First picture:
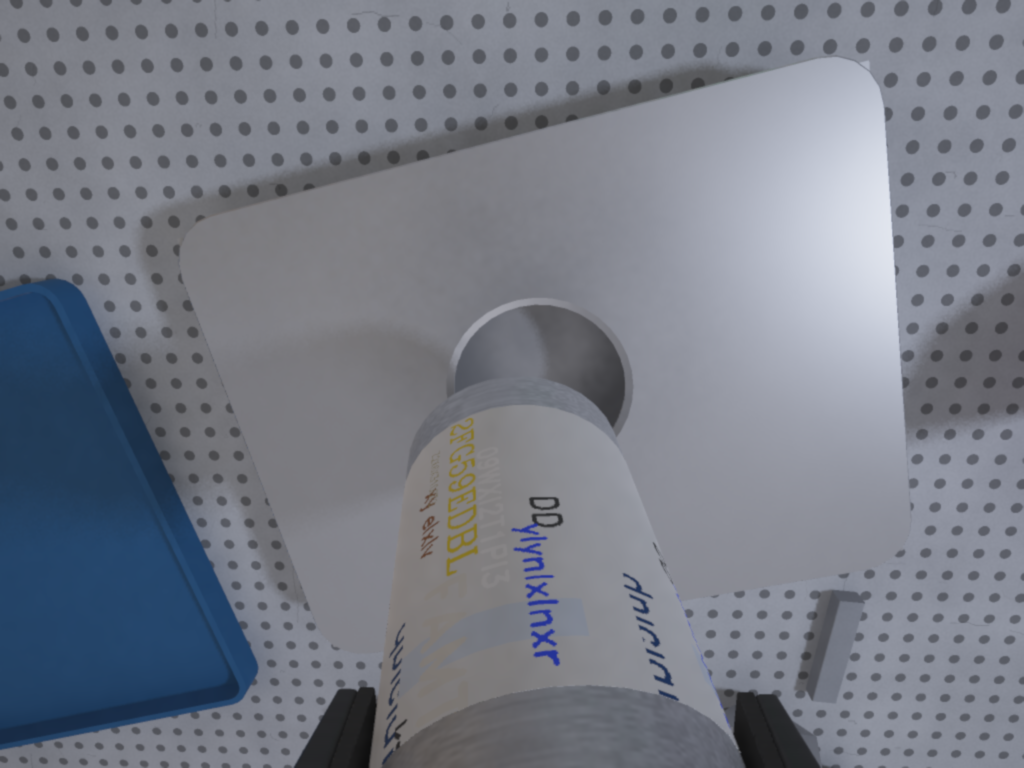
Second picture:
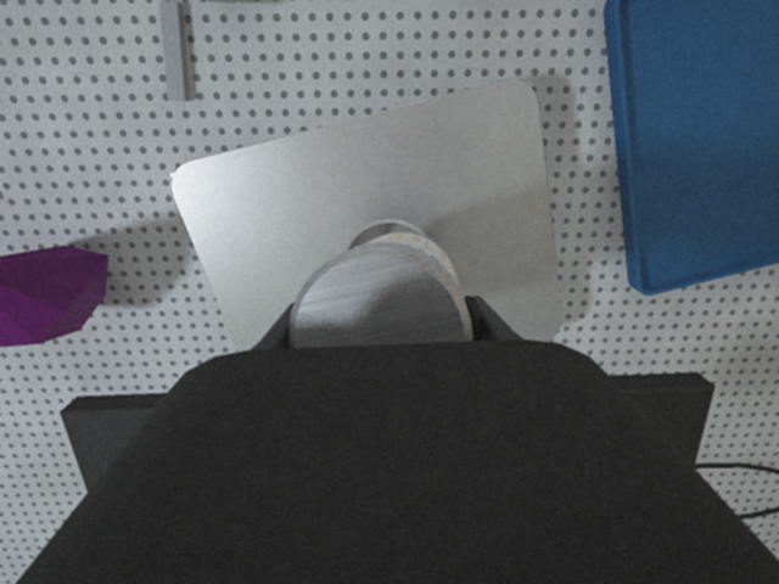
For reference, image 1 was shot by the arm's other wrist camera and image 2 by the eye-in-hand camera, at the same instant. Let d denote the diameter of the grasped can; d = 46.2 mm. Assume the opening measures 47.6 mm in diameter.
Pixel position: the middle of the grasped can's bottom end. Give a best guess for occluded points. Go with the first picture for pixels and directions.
x=513, y=464

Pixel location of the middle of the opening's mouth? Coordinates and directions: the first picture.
x=539, y=390

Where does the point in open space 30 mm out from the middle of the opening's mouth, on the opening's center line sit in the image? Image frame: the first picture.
x=537, y=430

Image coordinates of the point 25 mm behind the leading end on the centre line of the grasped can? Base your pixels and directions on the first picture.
x=523, y=542

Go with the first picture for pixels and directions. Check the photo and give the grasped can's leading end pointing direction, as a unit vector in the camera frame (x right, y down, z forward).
[-0.07, -0.47, 0.88]

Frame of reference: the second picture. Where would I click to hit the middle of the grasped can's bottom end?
x=403, y=283

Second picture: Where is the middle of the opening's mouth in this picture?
x=389, y=267

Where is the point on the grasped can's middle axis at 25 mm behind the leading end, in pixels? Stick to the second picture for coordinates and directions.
x=398, y=293

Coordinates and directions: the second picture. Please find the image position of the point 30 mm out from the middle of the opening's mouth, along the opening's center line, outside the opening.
x=391, y=286

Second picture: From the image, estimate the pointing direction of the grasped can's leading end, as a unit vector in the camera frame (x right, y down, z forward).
[0.10, -0.17, 0.98]

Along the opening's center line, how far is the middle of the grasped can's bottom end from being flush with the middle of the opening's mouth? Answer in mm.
39 mm

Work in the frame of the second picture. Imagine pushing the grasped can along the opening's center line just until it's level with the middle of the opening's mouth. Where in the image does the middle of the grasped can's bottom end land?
x=399, y=259

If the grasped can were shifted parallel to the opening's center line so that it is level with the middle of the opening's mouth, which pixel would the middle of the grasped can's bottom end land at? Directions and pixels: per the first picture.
x=520, y=405

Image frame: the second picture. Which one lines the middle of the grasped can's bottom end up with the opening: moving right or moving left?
left

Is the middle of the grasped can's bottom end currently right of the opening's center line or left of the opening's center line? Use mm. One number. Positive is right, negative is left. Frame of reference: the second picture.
6

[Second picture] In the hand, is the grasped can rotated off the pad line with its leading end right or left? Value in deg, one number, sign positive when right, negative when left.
7

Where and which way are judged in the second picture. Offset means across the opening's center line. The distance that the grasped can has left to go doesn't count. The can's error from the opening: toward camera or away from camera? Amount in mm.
Toward camera, 4 mm.

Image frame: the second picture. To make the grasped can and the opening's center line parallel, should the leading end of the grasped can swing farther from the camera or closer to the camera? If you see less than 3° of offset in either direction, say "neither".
closer

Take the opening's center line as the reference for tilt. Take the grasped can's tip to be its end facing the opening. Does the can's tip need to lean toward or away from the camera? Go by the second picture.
It needs to lean toward the camera.

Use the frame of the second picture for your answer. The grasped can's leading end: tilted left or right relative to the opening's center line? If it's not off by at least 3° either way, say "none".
right

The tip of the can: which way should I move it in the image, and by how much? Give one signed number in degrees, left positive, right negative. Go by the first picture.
-7°

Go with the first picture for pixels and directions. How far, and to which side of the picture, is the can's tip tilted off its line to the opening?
7° to the left
